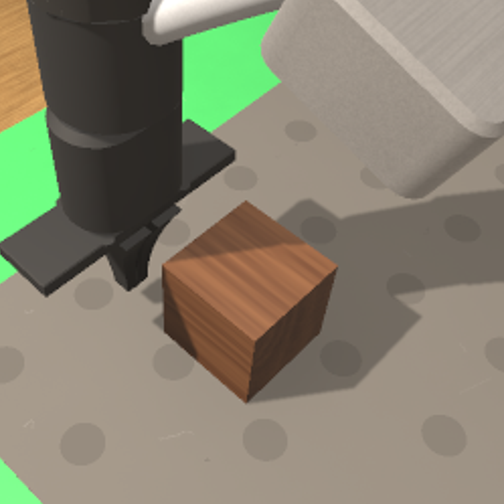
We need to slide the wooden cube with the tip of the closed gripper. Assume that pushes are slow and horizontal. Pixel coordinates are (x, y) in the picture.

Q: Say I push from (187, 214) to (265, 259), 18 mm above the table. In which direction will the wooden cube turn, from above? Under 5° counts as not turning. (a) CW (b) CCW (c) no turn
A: a
